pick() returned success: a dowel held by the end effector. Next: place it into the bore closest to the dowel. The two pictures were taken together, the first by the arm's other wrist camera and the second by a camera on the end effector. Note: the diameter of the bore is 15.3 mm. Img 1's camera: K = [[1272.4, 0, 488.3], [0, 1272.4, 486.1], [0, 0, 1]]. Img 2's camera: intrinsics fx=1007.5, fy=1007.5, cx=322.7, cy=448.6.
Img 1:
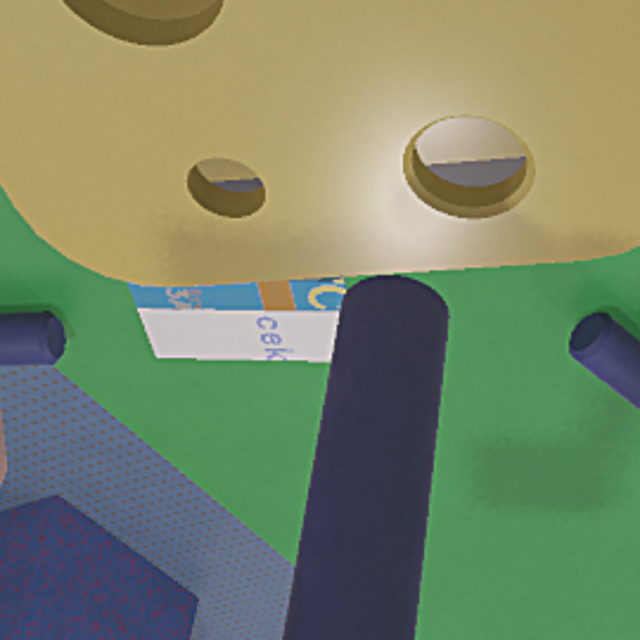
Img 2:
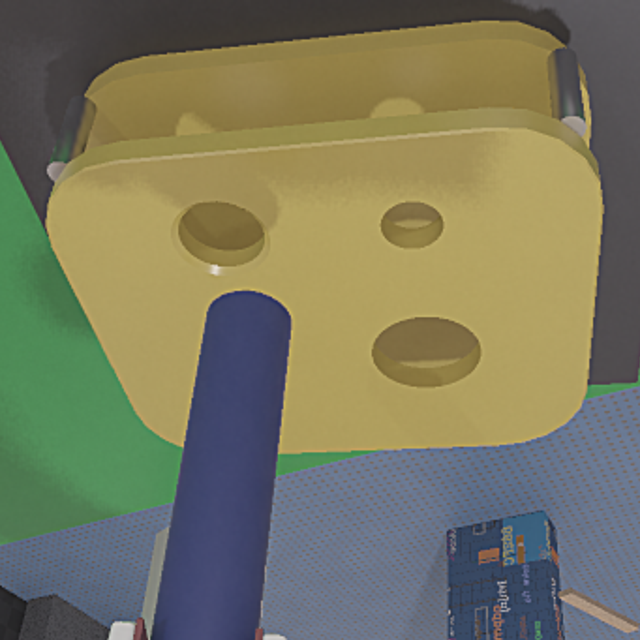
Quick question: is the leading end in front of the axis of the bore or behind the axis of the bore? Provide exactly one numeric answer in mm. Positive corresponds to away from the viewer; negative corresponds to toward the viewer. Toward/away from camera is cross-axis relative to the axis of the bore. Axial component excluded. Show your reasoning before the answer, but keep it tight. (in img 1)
Img 1: leading end at (396, 304), bore at (468, 169)
Img 2: leading end at (250, 313), bore at (220, 239)
Let g be the gap along the axis, d the offset away from img 1's camera, and s the offset to the right in img 1
s ≈ -7.0 mm
In img 1 it looks 17.2 mm out along the axis: 0.66 g + 0.75 d + 0.02 s = 17.2
In img 2 it looks 10.4 mm out along the axis: 0.7 g - 0.71 d + 0.06 s = 10.4
Solving: g = 20.6 mm, d = 5.0 mm
Final answer: 5.0
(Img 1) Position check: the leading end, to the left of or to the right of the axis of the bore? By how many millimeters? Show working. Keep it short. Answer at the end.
Leading end at (396, 304), bore at (468, 169)
Gap along the axis ≈ 20.5 mm
Pushed straight in, it lands at (412, 190)
Its miss has a component of 53.1 px to the left
Scale that way ≈ 7.56 px/mm
Offset = 53.1 / 7.56 = 7.0 mm
Final answer: 7.0 mm left
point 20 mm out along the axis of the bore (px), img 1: (457, 280)
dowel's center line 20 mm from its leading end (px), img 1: (378, 431)
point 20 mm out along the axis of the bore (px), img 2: (205, 325)
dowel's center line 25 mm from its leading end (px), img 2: (232, 441)
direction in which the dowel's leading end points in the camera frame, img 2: [0.06, -0.82, 0.57]
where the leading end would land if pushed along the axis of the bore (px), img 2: (262, 223)
